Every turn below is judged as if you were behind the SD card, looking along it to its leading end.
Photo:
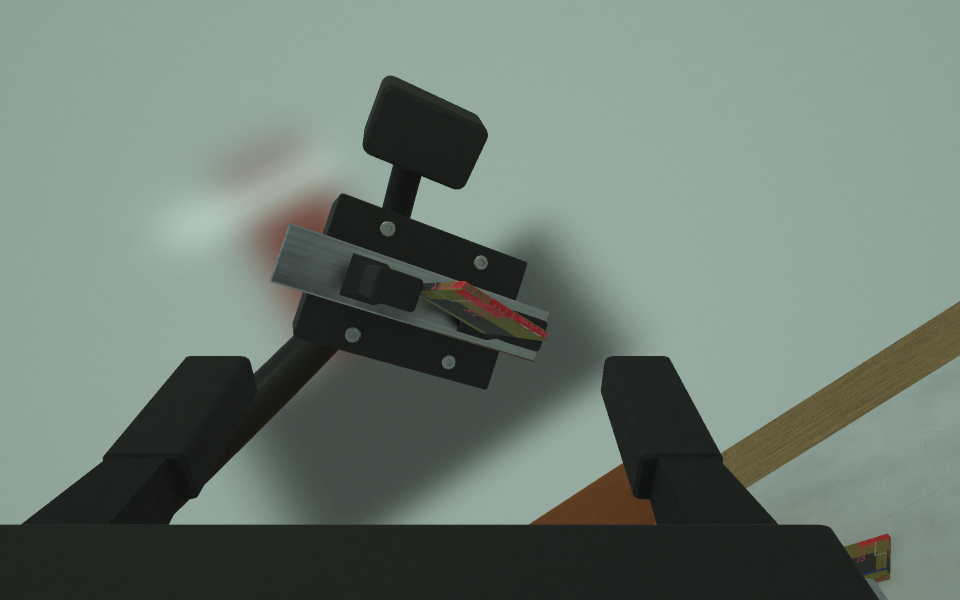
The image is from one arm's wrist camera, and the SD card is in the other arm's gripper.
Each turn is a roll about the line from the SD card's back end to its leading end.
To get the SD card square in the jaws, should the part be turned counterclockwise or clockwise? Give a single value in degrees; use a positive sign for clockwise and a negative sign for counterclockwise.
11
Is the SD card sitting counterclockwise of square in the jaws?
Yes
